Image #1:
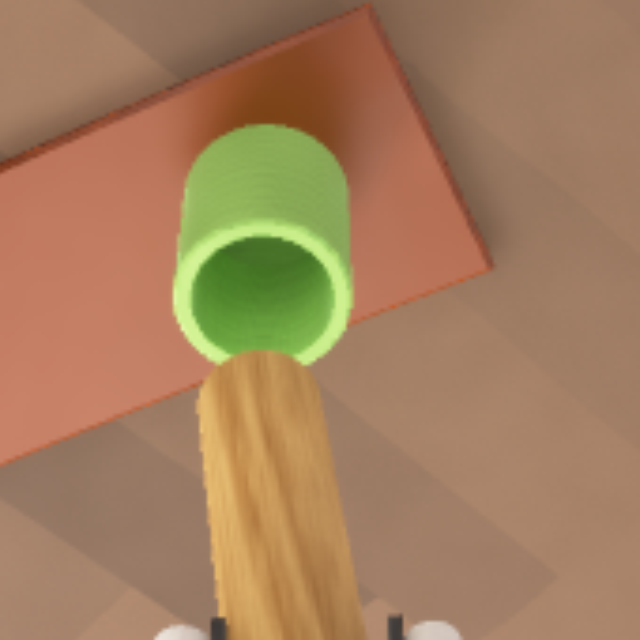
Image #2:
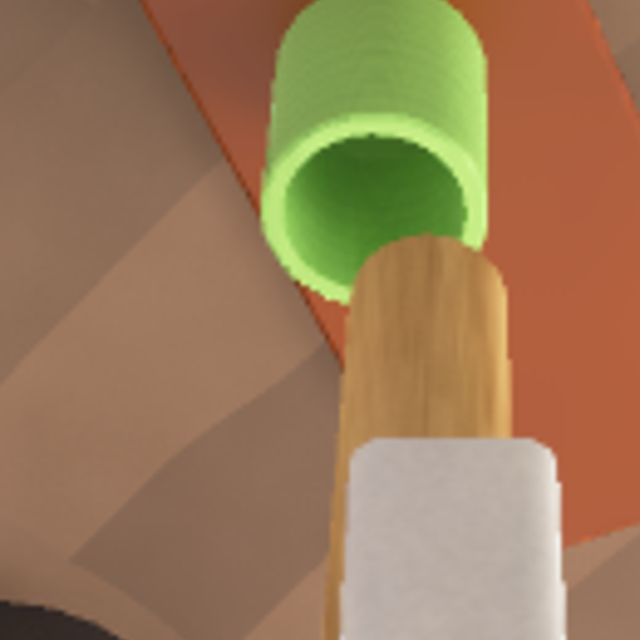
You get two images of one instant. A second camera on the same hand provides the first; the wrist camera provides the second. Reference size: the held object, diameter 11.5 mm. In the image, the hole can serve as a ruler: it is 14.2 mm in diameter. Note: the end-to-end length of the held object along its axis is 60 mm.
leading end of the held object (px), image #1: [259, 403]
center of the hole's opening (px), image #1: [262, 299]
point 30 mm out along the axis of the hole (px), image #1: [256, 467]
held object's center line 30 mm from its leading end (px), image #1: [286, 589]
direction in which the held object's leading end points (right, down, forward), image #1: [-0.09, -0.62, 0.78]
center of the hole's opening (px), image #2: [374, 214]
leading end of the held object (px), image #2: [428, 305]
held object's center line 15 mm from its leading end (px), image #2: [425, 406]
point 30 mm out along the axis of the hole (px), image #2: [364, 442]
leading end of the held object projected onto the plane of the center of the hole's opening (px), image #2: [429, 216]
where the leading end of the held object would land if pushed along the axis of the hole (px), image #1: [261, 337]
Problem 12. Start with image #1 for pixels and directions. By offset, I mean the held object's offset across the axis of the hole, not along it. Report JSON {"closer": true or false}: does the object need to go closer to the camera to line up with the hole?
{"closer": true}
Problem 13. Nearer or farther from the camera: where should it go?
nearer
